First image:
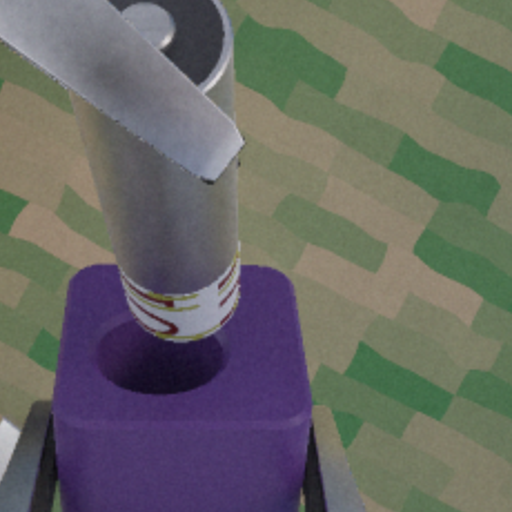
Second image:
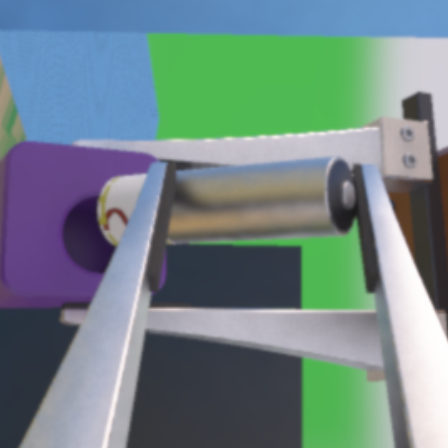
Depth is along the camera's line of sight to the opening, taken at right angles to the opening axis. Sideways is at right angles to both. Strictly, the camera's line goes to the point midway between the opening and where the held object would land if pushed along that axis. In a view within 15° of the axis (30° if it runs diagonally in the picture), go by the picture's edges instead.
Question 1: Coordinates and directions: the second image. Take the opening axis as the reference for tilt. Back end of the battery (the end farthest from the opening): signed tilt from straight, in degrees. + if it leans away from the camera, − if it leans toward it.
26°
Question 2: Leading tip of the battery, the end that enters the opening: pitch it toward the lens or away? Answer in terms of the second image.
Away
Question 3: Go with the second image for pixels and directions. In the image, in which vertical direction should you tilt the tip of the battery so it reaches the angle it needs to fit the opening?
Down
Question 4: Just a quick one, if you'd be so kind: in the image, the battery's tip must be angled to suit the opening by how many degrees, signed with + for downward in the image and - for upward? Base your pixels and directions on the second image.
+19°
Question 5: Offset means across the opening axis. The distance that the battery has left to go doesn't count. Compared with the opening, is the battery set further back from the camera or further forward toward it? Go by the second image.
Further back
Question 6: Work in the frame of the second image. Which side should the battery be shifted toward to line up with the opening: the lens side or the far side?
the lens side
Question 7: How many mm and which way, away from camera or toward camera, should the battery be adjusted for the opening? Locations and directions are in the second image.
1.7 mm toward the camera.
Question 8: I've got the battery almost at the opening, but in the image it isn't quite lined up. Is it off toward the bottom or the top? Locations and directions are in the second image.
top
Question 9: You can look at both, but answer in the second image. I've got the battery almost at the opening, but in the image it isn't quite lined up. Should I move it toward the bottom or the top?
bottom
